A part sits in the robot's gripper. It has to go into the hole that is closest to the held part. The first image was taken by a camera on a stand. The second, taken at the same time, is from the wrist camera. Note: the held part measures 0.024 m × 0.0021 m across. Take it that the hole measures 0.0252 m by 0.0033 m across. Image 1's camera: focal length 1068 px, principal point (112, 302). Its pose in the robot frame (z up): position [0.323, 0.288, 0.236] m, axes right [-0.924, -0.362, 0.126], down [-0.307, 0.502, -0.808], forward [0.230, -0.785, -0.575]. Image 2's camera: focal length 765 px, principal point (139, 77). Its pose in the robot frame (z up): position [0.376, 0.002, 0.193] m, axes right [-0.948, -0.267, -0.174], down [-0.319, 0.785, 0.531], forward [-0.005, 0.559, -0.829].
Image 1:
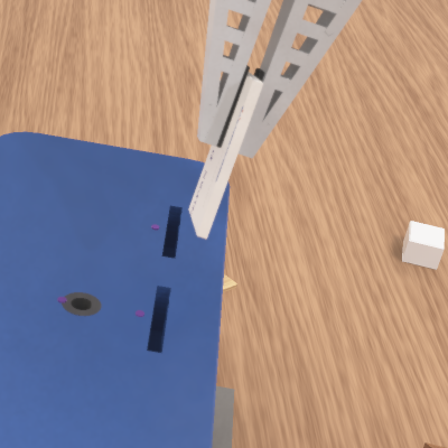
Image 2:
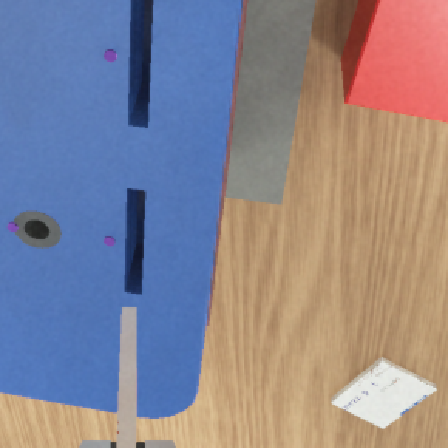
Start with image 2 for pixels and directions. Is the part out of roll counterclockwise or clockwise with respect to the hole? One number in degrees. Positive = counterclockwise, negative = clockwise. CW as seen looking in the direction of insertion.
3.1
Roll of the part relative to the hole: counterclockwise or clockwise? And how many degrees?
counterclockwise, 3.1°
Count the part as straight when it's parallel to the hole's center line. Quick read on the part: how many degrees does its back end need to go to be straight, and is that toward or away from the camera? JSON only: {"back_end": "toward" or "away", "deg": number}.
{"back_end": "away", "deg": 19.7}
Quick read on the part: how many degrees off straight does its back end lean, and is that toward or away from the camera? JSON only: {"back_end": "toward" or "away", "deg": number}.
{"back_end": "toward", "deg": 19.7}
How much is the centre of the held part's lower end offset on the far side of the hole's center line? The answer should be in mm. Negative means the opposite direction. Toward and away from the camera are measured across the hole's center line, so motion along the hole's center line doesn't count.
0.5
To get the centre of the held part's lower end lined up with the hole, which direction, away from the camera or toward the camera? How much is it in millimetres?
toward, 0.5 mm
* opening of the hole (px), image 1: (159, 317)
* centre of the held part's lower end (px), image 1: (197, 224)
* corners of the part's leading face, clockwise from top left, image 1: (188, 210), (197, 212), (206, 239), (196, 236)
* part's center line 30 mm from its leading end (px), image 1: (247, 84)
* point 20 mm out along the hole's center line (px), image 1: (173, 242)
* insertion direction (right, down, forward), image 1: [-0.13, 0.81, 0.58]
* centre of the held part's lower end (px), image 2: (129, 379)
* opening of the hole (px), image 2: (134, 244)
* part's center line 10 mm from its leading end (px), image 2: (128, 426)
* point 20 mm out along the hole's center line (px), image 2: (111, 337)
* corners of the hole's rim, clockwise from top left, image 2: (126, 188), (145, 190), (141, 294), (124, 292)
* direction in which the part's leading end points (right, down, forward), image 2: [0.00, -0.25, 0.97]
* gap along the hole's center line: 26.0 mm
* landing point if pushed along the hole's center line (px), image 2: (157, 251)
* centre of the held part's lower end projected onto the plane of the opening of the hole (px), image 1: (176, 323)
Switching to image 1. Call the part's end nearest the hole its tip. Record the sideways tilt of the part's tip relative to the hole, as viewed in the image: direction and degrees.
Left, 8.5°
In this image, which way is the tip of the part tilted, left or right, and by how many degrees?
Left, 8.5 degrees
